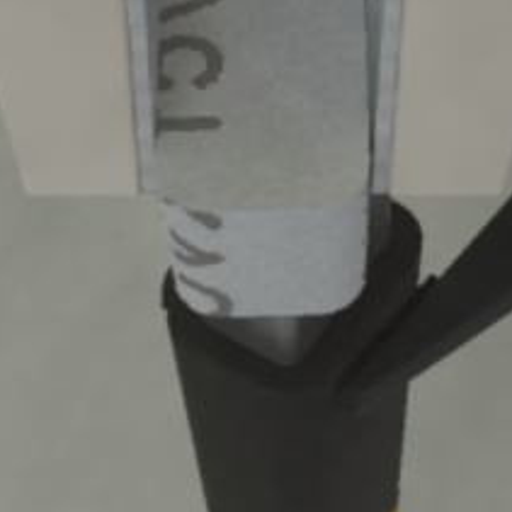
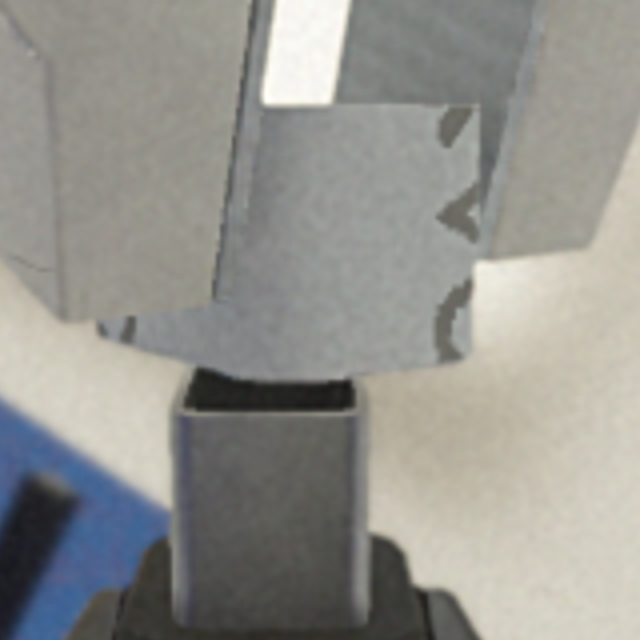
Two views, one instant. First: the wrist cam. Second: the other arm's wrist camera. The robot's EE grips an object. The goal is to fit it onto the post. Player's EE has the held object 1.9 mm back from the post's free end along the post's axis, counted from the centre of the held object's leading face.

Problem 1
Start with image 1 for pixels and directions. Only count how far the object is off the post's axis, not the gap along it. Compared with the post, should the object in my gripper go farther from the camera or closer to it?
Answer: It should go farther from the camera.
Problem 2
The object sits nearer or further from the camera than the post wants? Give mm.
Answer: Nearer, 2 mm.
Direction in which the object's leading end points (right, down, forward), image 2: [0.00, 0.96, 0.27]
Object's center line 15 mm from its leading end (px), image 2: (275, 104)
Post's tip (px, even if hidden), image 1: (291, 192)
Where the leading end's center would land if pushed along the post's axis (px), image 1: (271, 214)
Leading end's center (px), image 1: (270, 201)
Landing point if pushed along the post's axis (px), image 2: (276, 376)
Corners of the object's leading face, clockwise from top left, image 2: (73, 333), (282, 314), (501, 360), (268, 389)
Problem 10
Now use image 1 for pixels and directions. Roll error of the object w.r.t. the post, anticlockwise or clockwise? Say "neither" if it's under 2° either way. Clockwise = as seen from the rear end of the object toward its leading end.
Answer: Anticlockwise
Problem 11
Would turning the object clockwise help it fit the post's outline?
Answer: Yes.
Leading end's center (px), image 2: (276, 346)
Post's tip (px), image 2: (271, 384)
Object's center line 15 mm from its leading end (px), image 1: (261, 82)
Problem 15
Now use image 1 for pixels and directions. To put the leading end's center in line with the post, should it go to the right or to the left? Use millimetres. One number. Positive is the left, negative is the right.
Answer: -2
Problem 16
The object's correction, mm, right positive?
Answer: 2 mm
